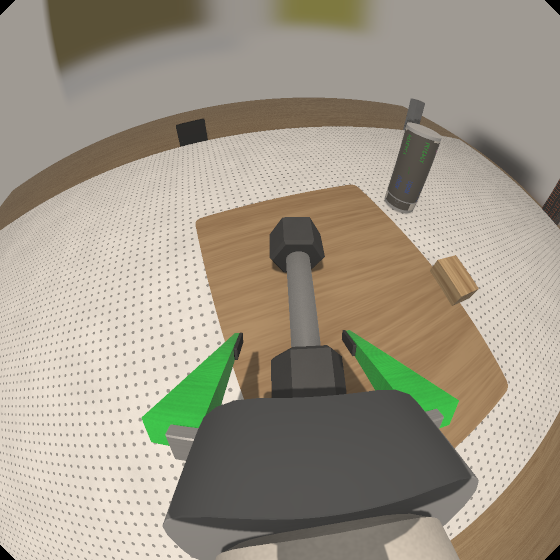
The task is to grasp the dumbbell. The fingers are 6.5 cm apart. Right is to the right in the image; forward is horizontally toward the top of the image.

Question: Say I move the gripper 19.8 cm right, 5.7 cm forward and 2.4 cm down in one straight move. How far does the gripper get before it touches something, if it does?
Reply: All the way

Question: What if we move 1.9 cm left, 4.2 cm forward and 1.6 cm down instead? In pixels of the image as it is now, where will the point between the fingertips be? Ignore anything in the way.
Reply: (267, 295)

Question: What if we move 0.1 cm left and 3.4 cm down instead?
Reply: (290, 353)

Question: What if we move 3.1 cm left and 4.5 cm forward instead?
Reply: (249, 280)

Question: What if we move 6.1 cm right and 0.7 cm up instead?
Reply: (384, 329)
